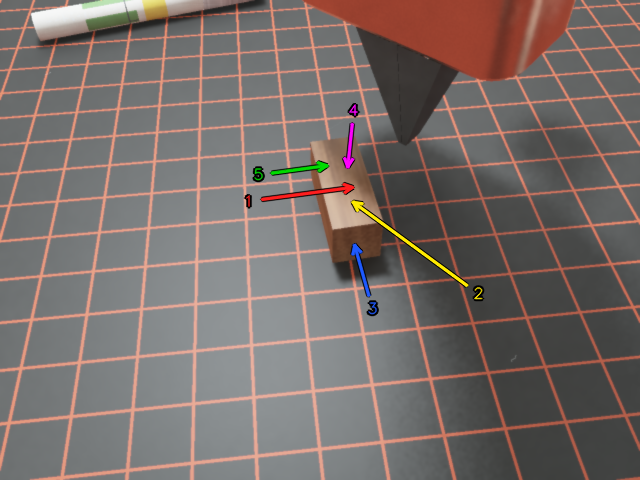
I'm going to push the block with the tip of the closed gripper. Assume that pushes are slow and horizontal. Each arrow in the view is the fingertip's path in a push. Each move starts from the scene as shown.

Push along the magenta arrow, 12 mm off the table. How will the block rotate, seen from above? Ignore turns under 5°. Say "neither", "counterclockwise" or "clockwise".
neither

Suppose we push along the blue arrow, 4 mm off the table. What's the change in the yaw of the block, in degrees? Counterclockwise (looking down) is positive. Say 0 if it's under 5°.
0
